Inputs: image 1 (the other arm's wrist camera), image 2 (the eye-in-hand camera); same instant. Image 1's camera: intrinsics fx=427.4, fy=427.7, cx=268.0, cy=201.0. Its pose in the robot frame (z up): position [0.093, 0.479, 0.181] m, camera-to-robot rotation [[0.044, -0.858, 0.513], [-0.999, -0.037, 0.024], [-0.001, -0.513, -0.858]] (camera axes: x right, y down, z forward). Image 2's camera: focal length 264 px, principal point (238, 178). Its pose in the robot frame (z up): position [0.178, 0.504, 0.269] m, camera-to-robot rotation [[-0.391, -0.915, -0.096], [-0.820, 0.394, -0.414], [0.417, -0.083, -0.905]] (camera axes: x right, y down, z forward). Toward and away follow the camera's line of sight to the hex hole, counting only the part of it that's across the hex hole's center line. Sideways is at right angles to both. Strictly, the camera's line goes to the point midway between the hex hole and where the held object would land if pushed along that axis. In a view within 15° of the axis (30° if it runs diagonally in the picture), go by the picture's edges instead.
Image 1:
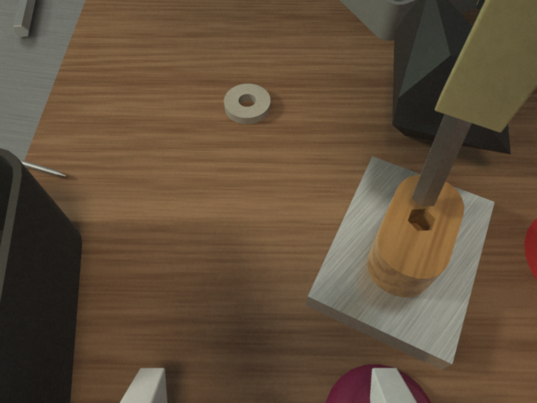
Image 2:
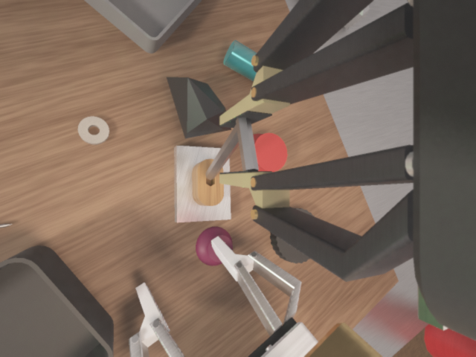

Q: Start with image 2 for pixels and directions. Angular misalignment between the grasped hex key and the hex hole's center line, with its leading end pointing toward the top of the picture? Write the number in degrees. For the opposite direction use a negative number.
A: -16
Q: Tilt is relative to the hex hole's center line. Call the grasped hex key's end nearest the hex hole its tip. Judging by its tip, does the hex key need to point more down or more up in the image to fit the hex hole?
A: up
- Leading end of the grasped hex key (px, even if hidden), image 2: (210, 175)
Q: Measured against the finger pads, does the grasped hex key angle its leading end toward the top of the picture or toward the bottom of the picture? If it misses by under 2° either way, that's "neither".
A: Down
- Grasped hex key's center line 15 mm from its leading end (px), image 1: (438, 164)
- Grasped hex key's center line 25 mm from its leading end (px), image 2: (218, 163)
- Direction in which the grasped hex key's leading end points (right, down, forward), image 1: [-0.06, 0.72, 0.69]
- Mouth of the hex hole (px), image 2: (210, 180)
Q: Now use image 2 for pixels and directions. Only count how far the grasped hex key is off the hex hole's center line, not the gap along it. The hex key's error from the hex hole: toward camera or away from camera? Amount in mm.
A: Toward camera, 1.2 mm.
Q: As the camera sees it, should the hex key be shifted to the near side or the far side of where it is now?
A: the far side
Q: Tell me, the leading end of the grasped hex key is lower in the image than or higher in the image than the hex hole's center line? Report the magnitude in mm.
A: 4.5 mm higher
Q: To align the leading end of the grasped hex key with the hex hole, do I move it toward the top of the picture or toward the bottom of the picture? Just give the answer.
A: Down
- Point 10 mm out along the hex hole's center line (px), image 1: (431, 204)
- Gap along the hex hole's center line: 5.6 mm
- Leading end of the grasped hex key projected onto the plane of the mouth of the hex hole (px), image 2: (207, 176)
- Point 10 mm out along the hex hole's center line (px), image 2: (214, 180)
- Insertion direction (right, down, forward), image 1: [0.00, 0.51, 0.86]
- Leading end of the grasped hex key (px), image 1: (423, 199)
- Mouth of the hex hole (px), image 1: (421, 219)
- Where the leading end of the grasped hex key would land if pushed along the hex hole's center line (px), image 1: (418, 207)
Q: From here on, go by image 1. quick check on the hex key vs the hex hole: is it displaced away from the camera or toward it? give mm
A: away from the camera, 3.6 mm
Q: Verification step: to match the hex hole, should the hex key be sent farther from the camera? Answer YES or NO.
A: NO
